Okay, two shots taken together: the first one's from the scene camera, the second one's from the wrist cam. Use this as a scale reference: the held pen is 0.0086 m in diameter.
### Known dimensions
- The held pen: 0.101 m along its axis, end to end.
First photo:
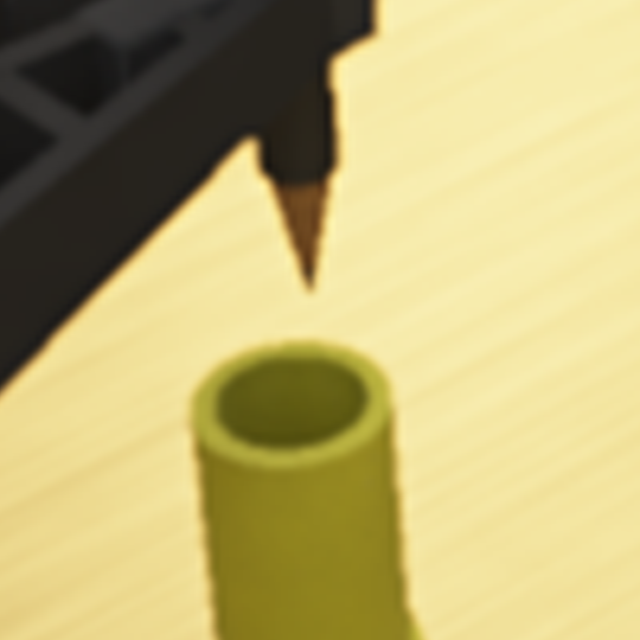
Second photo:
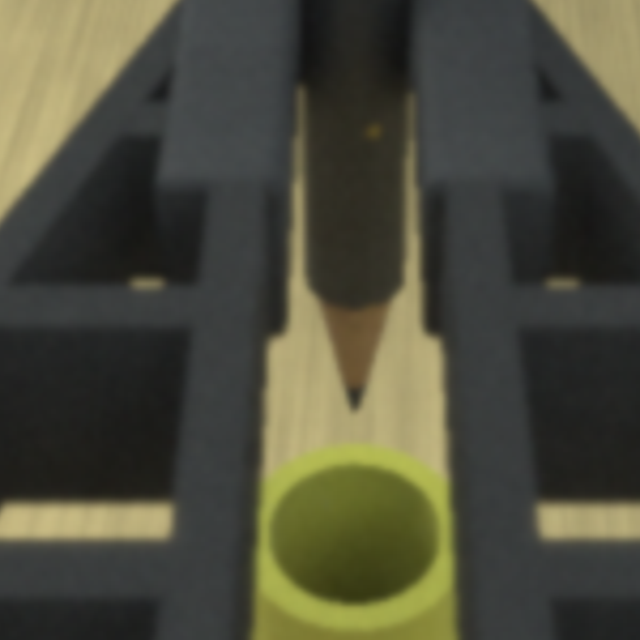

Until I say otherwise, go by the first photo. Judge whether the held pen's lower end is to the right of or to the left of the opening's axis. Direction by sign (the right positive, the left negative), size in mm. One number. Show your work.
Lower end at (310, 292), opening at (291, 401)
Gap along the axis ≈ 11.8 mm
Pushed straight in, it lands at (318, 386)
Its miss has a component of 28.6 px to the right
Scale that way ≈ 10.09 px/mm
Offset = 28.6 / 10.09 = 2.8 mm
Answer: 2.8

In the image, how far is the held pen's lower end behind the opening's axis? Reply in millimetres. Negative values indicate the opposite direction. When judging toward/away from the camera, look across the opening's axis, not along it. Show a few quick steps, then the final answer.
The first photo: lower end at (310, 292), opening at (291, 401)
The second photo: lower end at (355, 408), opening at (354, 531)
Let g be the gap along the axis, d the offset away from the first photo's camera, and s the offset to the right in the first photo
s ≈ 2.8 mm
In the first photo it looks 10.6 mm out along the axis: 0.79 g + 0.62 d = 10.6
In the second photo it looks 0.0 mm across the axis (right is positive): -0.8 d + 0.6 s = 0.0
Solving: g = 11.8 mm, d = 2.1 mm
Answer: 2.1

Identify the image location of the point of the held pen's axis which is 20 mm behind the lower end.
(295, 127)

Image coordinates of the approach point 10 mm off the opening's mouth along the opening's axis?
(284, 322)

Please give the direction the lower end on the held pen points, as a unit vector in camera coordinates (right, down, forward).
[-0.02, 0.83, 0.55]

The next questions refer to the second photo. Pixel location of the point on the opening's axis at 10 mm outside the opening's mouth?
(354, 454)

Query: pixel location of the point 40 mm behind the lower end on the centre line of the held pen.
(355, 37)

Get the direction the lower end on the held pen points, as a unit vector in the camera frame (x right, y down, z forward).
[0.00, 0.86, 0.52]

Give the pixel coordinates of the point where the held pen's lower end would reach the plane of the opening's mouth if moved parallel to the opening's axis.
(355, 500)

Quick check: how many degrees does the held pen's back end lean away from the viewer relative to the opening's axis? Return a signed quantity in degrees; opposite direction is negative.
0
